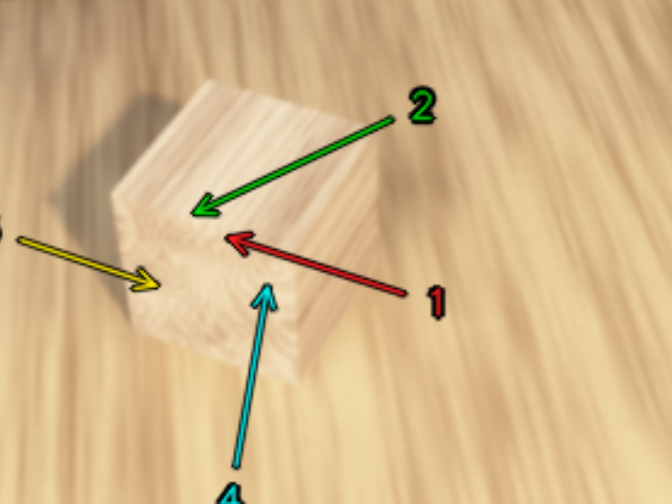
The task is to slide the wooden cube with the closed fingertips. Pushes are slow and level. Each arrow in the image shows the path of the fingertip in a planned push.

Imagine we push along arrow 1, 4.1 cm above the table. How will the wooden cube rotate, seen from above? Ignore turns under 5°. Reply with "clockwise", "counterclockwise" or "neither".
clockwise
